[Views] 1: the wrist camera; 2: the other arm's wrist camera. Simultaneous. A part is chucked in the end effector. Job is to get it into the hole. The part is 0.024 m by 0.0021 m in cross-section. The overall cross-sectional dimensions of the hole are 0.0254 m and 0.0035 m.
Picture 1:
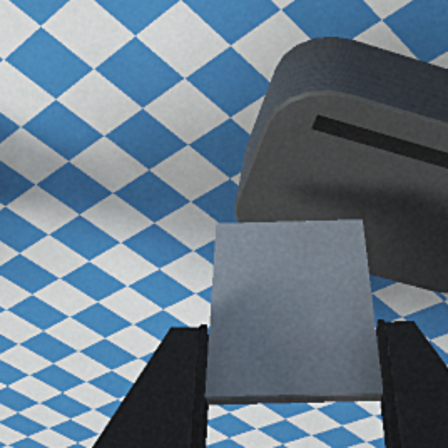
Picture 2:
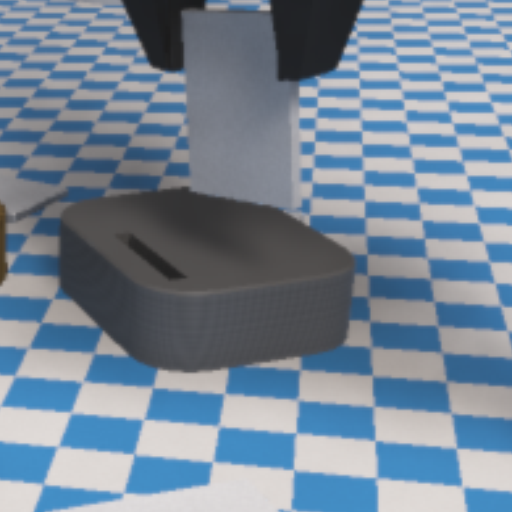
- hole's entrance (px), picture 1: (385, 142)
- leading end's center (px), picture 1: (289, 225)
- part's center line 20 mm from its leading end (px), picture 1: (292, 326)
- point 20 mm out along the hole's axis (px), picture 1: (384, 233)
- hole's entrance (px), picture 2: (148, 255)
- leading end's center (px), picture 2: (244, 199)
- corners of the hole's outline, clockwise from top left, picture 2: (112, 234), (129, 232), (187, 277), (169, 280)
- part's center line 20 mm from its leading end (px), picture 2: (239, 83)
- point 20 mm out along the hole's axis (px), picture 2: (153, 148)
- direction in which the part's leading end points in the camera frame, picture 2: [0.12, 0.92, 0.37]
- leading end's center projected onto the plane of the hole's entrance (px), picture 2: (239, 269)
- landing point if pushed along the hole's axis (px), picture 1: (296, 169)
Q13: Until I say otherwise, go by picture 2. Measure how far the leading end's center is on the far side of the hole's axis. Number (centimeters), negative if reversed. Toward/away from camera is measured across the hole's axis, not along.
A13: -0.53
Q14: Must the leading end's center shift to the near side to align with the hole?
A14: no
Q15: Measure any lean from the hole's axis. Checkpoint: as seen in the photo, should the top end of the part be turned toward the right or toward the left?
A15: right
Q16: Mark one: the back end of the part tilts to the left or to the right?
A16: left
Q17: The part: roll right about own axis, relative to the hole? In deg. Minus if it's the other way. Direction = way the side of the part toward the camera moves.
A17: 18
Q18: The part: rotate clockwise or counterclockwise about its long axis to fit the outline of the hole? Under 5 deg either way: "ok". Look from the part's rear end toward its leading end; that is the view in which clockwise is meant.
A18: clockwise
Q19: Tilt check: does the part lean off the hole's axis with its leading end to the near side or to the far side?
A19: near side
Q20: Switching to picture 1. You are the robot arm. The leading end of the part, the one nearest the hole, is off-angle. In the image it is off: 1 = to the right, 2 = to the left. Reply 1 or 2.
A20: 2
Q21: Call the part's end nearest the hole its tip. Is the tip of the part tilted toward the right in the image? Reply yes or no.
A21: no
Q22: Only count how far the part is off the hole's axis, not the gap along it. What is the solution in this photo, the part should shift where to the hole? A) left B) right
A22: B
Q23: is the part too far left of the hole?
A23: yes
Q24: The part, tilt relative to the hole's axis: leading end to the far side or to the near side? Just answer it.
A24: far side
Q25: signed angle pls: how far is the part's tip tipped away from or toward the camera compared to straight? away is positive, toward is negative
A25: +2°
